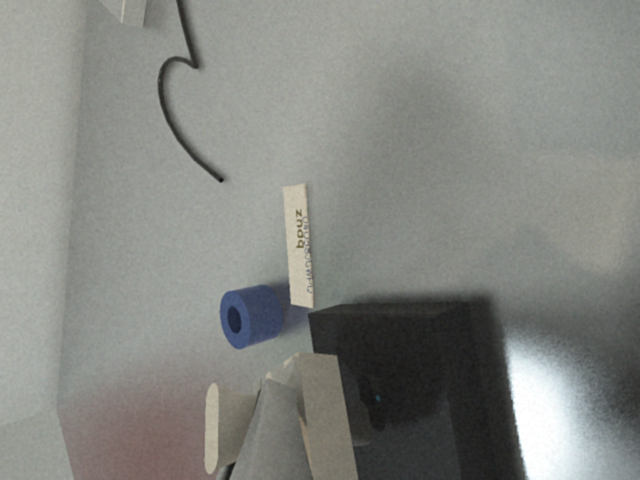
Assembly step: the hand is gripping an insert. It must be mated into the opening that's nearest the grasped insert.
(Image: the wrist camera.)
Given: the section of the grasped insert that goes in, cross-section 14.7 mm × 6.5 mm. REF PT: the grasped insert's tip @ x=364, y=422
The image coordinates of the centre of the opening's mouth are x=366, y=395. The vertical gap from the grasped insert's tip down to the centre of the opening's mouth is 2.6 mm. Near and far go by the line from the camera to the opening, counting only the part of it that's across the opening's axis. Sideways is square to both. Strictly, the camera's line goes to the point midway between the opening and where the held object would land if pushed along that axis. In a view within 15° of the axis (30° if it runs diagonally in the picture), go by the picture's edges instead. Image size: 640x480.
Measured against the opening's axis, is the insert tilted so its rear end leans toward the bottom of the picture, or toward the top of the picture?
up

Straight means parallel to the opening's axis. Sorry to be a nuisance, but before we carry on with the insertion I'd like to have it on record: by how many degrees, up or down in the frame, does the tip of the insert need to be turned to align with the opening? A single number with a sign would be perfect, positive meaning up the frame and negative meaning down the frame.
+20°

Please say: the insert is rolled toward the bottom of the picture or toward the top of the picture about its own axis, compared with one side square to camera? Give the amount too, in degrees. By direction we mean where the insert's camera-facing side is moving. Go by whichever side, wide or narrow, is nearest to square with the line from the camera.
14 deg up

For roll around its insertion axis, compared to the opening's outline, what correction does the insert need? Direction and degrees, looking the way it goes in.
Clockwise 26°

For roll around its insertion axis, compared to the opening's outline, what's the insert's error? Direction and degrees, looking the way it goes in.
Counterclockwise 26°

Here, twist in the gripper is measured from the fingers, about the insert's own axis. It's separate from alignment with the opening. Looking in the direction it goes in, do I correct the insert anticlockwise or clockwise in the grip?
anticlockwise

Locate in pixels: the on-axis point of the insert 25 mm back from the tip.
x=308, y=424

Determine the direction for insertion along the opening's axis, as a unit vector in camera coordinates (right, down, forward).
[0.72, -0.08, 0.69]

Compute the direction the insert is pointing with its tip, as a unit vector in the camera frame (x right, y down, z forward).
[0.79, 0.25, 0.56]

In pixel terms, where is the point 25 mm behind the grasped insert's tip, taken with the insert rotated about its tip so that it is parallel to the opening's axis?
x=313, y=454

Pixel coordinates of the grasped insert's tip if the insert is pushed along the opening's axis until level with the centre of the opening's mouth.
x=369, y=420
